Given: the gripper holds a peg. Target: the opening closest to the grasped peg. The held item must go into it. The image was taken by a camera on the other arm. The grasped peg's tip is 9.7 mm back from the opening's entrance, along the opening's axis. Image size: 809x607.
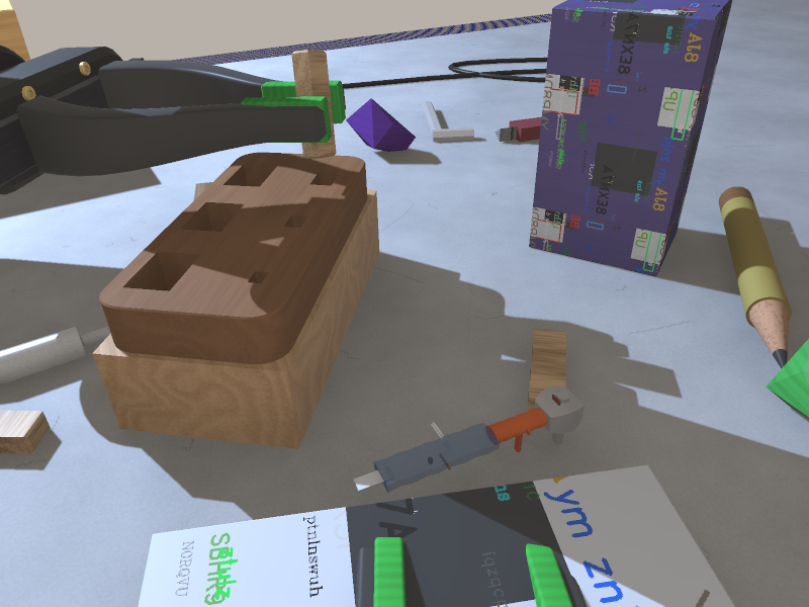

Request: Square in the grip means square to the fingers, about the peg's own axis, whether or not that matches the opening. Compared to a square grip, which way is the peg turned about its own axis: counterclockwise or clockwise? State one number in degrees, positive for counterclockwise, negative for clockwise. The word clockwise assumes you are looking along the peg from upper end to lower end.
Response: -16
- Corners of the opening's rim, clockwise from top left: [318, 171], [339, 172], [331, 185], [309, 184]
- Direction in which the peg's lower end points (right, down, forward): [0.07, 0.95, 0.30]
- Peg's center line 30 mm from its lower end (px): [310, 68]
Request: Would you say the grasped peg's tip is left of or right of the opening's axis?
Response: Left
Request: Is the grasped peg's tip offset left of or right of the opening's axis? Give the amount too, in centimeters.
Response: Left, 0.10 cm
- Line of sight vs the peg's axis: 86 degrees
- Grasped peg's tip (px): [320, 157]
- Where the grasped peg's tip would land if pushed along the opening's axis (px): [322, 182]
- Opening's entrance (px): [325, 178]
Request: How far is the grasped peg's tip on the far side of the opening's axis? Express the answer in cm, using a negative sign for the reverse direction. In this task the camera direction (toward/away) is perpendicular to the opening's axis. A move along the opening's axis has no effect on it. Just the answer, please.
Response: -0.36
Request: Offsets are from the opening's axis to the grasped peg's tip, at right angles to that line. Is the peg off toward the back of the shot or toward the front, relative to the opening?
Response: Toward the front
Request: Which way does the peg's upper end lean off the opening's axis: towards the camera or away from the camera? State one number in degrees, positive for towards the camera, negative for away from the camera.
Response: -17
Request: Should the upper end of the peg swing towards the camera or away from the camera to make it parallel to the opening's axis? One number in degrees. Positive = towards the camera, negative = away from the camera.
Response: 17
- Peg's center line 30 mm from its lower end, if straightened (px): [311, 71]
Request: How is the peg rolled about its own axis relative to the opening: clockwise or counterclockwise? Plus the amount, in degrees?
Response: Clockwise, 17 degrees
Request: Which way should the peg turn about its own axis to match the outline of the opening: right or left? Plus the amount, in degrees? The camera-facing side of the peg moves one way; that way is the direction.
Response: Right, 17 degrees
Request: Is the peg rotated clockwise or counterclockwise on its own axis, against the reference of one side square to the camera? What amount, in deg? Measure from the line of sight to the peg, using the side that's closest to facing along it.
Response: Clockwise, 35 degrees
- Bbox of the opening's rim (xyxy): [309, 171, 339, 185]
